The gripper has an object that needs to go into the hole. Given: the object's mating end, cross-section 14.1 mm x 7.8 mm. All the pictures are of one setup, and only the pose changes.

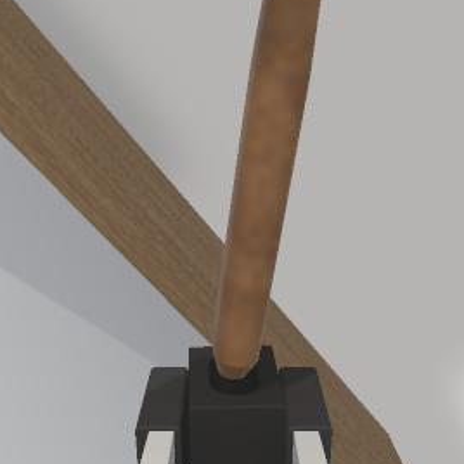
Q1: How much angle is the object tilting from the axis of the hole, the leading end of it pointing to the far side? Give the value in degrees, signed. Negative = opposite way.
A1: 0
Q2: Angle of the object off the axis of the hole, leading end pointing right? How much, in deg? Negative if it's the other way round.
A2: -8
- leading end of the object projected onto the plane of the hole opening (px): [231, 380]
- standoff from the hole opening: 3 mm

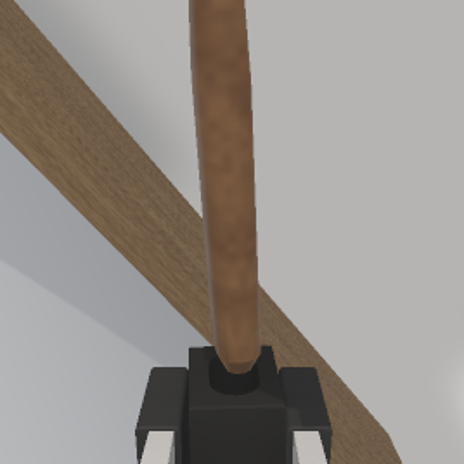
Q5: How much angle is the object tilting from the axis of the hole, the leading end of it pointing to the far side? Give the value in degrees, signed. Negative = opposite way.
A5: +3
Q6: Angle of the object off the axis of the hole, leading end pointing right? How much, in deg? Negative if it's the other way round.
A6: +3
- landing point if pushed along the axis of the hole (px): [237, 367]
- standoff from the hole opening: 1 mm

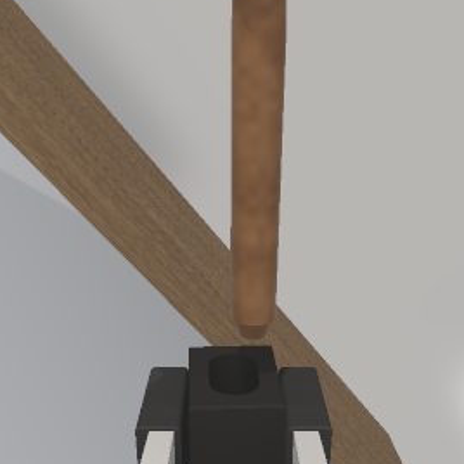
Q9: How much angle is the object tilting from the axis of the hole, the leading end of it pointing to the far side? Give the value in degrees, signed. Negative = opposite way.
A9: -1
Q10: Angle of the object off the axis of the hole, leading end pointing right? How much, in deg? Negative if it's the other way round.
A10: 0
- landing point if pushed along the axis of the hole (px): [251, 363]
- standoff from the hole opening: 7 mm
